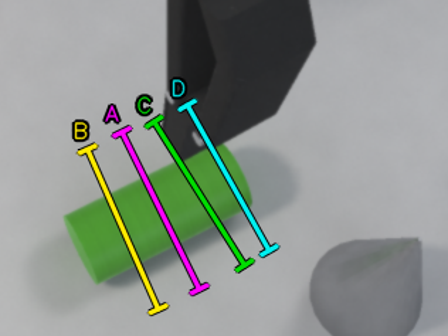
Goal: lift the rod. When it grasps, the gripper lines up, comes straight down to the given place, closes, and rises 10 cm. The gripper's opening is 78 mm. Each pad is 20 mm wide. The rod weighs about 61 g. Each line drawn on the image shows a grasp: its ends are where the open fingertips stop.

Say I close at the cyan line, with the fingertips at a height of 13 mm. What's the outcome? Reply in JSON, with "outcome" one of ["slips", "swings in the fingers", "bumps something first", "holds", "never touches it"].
{"outcome": "holds"}
